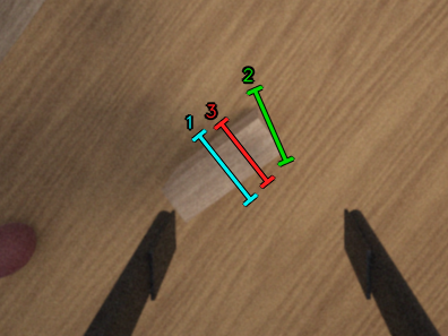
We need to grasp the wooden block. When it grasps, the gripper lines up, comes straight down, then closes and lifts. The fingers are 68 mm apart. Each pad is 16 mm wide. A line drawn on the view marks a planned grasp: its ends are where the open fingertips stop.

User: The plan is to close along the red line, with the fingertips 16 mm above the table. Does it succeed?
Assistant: Yes.
